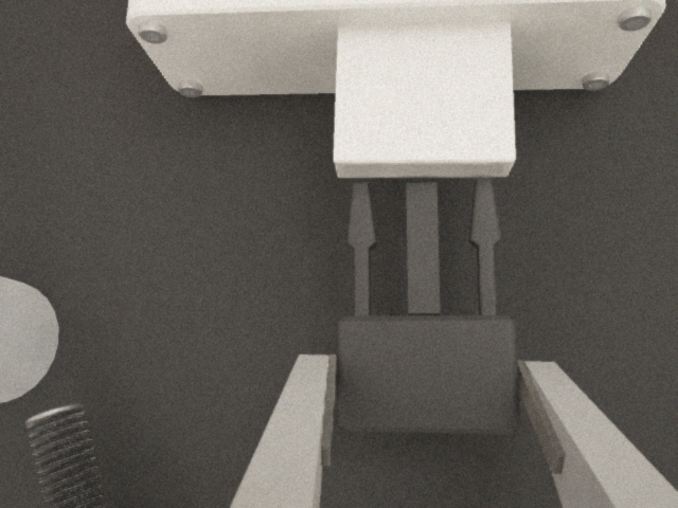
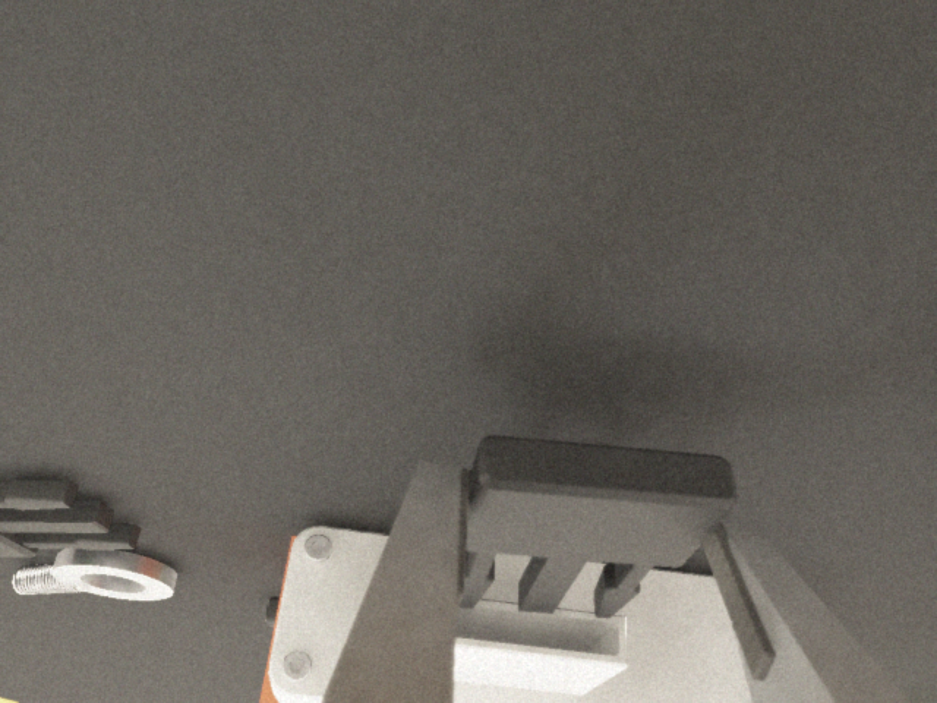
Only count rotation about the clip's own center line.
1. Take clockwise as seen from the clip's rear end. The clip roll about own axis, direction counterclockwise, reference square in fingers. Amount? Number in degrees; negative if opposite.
7

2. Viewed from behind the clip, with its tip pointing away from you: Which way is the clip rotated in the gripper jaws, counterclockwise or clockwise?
counterclockwise

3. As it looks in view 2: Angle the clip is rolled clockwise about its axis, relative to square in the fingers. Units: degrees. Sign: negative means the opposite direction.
-7
